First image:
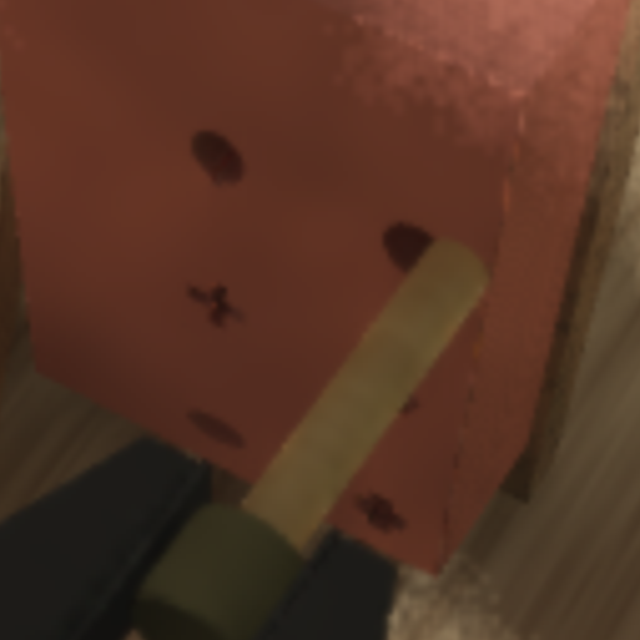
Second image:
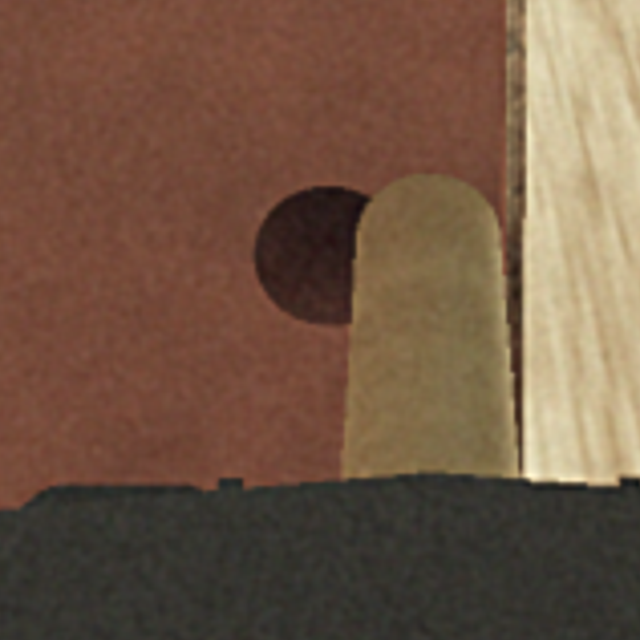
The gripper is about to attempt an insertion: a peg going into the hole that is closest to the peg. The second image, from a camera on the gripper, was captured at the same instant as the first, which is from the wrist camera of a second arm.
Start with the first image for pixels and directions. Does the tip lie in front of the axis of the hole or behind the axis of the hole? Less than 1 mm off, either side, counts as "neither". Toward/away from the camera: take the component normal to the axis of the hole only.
In front

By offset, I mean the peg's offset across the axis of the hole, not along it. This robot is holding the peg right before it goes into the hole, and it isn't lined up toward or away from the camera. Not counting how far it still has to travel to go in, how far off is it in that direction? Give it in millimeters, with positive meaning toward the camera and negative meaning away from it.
+2.7 mm
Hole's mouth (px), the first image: [414, 252]
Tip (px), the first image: [457, 268]
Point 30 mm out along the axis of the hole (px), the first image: [286, 428]
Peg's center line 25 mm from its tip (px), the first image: [351, 415]
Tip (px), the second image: [428, 241]
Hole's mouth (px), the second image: [328, 256]
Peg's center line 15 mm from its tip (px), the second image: [429, 347]
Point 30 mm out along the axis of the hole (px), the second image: [307, 498]
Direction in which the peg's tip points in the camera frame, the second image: [0.01, -0.29, 0.96]
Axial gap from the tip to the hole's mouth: 0.0001 m
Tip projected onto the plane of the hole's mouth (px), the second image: [428, 240]
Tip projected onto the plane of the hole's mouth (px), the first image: [457, 267]

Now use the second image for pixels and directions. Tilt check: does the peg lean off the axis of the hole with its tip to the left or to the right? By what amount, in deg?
0°

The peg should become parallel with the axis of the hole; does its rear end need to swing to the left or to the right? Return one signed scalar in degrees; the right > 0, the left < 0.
0
